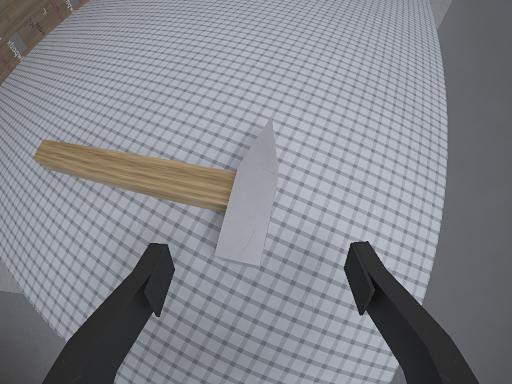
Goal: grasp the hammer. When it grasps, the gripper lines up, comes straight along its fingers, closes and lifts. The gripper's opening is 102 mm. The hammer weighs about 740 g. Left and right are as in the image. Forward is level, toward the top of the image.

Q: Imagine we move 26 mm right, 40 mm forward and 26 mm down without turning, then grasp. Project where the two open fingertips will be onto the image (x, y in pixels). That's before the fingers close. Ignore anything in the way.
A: [223, 206] and [362, 204]

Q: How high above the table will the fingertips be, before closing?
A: 25 mm

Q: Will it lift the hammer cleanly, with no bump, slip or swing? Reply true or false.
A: false
